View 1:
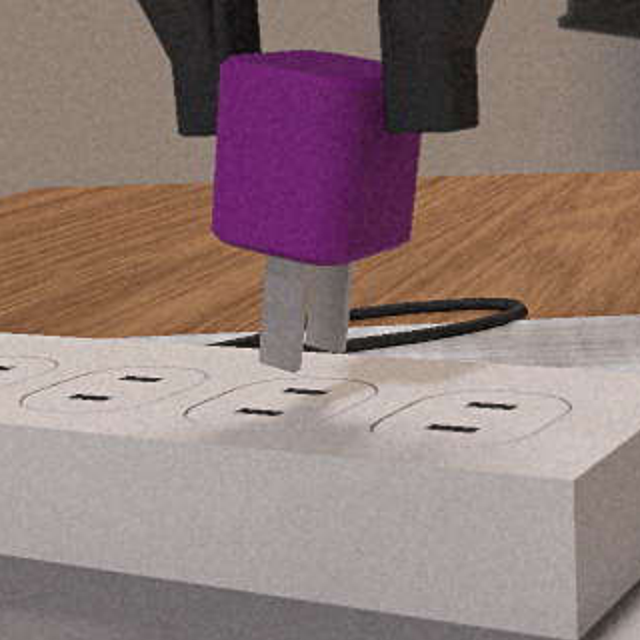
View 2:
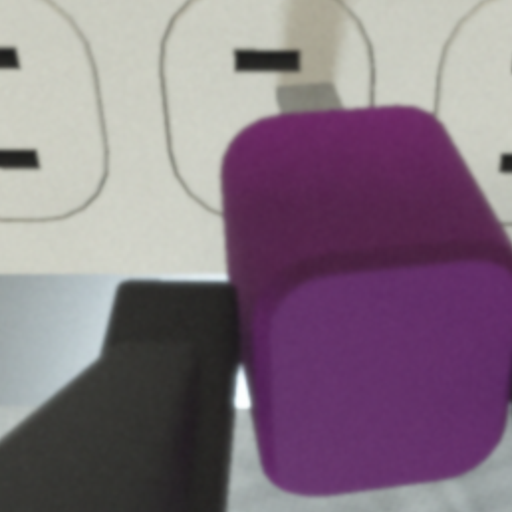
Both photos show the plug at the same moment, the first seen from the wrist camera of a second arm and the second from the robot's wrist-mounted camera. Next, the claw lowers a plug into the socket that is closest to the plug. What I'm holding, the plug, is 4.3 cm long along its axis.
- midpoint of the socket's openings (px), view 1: (282, 401)
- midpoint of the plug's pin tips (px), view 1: (302, 358)
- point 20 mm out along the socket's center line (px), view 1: (271, 269)
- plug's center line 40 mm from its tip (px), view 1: (325, 82)
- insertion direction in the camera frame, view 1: [0.05, 0.95, 0.30]
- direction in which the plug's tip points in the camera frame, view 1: [-0.11, 0.92, 0.37]
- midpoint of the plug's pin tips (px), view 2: (304, 142)
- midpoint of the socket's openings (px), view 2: (268, 112)
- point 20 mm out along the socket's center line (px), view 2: (261, 202)
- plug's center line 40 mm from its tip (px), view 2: (385, 369)
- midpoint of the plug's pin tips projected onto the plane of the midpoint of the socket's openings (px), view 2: (304, 113)
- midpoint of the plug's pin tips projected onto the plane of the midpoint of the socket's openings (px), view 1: (306, 403)

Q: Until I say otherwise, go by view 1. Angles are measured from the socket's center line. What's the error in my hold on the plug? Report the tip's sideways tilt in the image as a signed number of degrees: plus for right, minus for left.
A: -9°

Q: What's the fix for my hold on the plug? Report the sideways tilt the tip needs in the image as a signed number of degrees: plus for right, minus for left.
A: 9°

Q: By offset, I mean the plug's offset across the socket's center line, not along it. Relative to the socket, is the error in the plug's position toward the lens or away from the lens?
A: Toward the lens

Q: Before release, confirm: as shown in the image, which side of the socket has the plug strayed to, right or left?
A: Right

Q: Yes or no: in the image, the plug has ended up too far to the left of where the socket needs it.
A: No

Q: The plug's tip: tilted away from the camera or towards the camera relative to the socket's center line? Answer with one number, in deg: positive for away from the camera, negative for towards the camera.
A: +6
